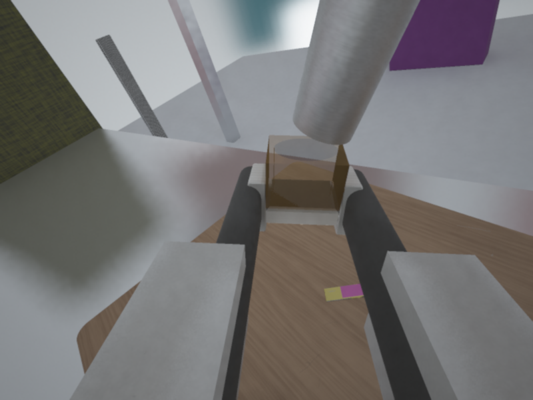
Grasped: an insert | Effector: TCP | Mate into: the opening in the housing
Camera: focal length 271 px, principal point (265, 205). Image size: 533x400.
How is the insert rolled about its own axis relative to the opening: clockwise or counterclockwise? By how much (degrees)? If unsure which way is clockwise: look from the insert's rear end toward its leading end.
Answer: Clockwise, 26 deg
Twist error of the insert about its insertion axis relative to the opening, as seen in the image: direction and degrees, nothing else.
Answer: clockwise 26°
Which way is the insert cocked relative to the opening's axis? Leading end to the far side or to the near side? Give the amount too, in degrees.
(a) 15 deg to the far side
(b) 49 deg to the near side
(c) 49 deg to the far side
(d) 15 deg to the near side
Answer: a
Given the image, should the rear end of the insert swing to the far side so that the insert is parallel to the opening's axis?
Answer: Yes
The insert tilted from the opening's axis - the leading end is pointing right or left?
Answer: Left
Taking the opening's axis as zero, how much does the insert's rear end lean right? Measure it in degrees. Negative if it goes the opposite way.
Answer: 9
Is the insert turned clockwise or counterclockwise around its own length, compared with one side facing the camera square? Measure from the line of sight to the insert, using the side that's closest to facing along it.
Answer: Clockwise
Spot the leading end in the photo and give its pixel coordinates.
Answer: (321, 126)
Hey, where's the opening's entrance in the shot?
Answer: (305, 148)
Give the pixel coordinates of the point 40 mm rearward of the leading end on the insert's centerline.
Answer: (360, 17)
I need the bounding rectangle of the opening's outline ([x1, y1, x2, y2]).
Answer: [274, 138, 338, 160]
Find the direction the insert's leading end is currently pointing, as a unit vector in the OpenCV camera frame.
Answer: [-0.11, 0.54, 0.83]
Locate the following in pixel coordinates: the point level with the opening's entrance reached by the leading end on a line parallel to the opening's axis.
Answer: (318, 149)
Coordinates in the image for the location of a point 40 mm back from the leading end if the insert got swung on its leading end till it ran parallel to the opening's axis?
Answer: (337, 5)
